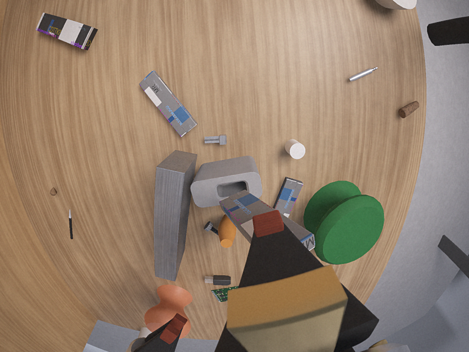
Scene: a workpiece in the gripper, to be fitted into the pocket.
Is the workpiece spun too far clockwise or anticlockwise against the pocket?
anticlockwise
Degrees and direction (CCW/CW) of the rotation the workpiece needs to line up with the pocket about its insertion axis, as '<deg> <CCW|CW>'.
6 CW
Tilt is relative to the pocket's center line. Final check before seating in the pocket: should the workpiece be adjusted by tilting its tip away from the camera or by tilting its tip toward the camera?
It should be adjusted by tilting its tip 10° toward the camera.
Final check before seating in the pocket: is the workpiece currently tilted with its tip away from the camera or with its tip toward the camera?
It is tilted with its tip 10° away from the camera.
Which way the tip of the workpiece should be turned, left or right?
It should be turned to the right.
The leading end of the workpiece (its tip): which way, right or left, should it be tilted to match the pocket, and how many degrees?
Right, 19°
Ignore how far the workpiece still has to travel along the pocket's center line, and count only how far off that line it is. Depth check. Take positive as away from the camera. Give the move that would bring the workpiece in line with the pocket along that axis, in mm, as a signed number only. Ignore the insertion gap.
+6
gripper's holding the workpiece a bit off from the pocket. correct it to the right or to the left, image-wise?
to the left
